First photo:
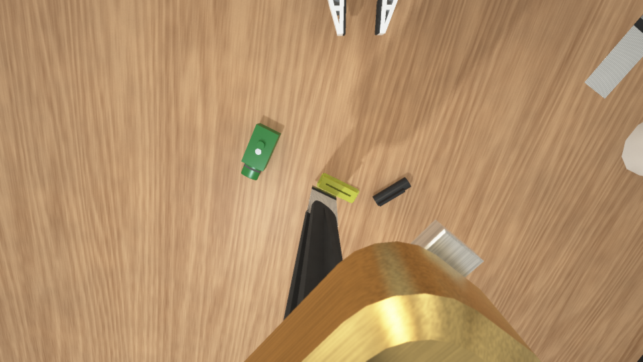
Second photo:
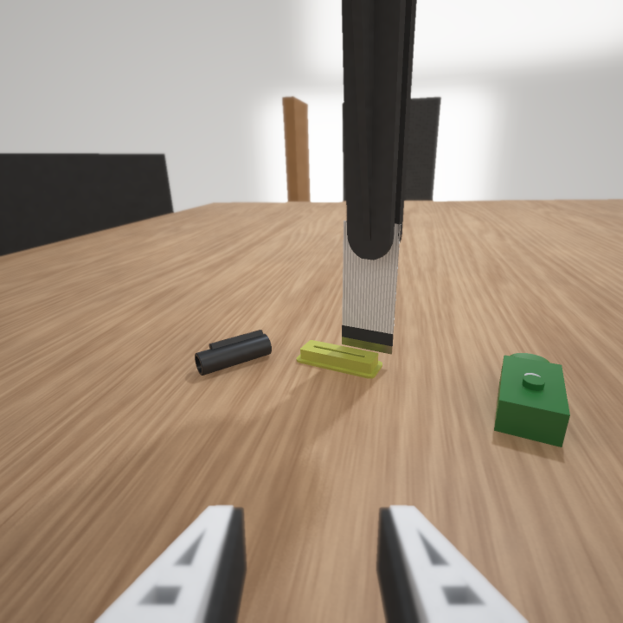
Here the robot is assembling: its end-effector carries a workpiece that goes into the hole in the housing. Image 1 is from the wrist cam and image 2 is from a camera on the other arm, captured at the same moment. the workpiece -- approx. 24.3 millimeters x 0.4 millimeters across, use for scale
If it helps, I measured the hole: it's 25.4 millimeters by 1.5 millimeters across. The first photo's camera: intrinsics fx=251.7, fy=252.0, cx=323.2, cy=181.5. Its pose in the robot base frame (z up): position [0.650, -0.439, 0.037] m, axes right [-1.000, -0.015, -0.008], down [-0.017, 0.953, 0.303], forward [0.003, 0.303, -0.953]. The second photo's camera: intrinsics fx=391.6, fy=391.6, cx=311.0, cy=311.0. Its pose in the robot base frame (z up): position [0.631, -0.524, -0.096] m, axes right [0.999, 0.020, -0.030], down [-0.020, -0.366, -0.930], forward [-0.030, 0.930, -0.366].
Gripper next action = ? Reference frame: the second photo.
Shift the workpiece 12.7 mm to the left and 1.9 mm toward the viewer. Then guide it straight in.
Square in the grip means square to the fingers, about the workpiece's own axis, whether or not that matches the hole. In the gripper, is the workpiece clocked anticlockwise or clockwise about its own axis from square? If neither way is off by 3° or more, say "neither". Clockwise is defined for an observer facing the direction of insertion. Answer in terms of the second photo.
anticlockwise
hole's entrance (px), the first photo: [338, 190]
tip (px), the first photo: [324, 191]
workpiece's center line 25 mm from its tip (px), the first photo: [323, 201]
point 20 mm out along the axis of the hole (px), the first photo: [339, 198]
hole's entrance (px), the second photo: [338, 351]
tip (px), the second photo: [366, 349]
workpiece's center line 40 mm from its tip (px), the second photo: [369, 264]
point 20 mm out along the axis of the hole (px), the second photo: [338, 310]
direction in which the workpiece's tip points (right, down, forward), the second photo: [0.01, 0.93, 0.37]
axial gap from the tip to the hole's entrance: 0.3 mm
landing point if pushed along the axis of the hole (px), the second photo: [366, 349]
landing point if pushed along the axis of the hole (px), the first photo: [324, 190]
